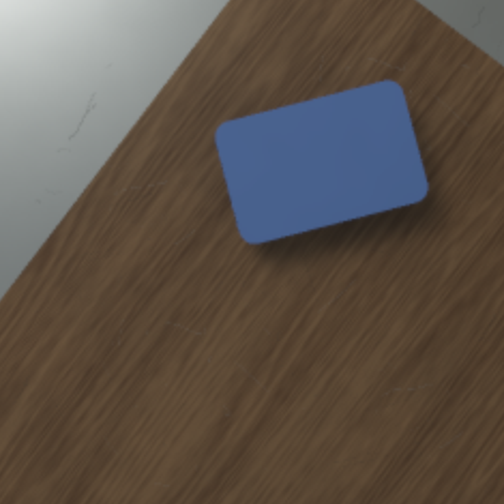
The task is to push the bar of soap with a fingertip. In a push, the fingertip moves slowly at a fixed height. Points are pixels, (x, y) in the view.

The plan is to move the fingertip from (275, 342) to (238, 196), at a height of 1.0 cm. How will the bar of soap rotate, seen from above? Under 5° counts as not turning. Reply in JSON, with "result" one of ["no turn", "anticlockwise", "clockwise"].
{"result": "clockwise"}

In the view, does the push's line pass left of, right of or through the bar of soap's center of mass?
Left of it

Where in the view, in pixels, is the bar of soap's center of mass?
(318, 162)

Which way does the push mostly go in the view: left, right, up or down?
up
